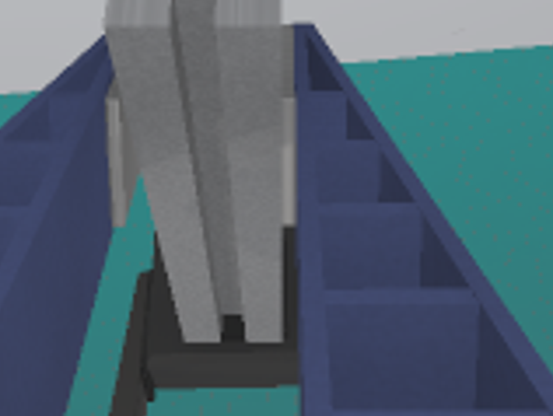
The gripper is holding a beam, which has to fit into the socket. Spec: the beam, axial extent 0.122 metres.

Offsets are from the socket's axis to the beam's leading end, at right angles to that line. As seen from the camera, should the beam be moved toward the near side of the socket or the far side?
far

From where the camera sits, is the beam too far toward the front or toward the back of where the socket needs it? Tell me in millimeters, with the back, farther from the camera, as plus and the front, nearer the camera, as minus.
-1.9 mm

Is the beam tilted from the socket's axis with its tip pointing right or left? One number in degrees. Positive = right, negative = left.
0

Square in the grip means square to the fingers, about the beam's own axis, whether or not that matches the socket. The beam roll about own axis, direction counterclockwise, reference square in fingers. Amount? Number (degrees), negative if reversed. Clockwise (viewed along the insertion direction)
0

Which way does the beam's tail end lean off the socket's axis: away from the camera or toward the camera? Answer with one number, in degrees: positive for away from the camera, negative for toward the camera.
+1

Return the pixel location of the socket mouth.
(235, 284)

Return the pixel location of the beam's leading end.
(234, 292)

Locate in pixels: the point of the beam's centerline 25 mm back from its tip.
(230, 249)

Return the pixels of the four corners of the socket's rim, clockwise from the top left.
(189, 237), (282, 235), (284, 335), (184, 337)

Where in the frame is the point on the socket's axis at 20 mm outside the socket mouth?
(230, 252)

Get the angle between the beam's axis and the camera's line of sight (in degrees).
18°

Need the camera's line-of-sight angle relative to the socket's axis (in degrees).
17°

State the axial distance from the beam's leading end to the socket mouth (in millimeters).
1.1 mm

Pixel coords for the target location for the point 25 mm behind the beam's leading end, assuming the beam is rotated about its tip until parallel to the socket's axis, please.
(229, 252)

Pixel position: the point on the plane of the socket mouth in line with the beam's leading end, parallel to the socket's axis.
(235, 294)

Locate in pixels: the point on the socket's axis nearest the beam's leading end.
(235, 283)
